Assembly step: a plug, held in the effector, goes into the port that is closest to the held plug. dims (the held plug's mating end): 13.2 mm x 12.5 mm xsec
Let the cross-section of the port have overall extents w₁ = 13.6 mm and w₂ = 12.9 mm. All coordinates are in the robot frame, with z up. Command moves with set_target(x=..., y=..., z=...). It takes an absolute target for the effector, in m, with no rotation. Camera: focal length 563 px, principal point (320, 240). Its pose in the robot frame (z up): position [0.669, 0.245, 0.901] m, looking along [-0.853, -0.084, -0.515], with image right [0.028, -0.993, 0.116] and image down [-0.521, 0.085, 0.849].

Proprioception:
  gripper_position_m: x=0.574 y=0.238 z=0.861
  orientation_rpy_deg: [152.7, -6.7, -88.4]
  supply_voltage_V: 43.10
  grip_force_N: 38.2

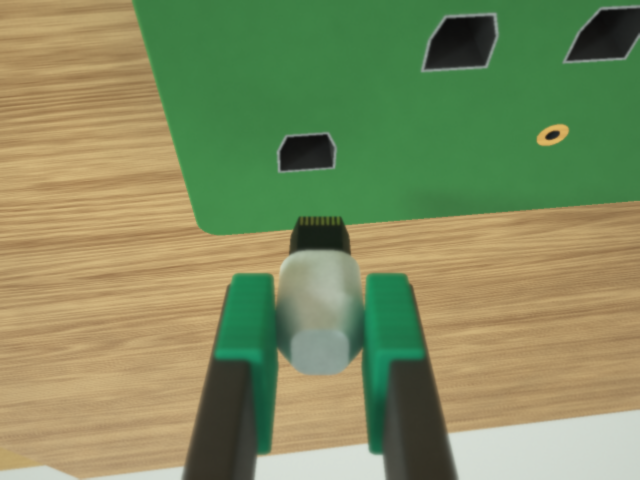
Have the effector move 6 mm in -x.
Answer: set_target(x=0.568, y=0.238, z=0.861)
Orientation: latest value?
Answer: [152.7, -6.7, -88.4]
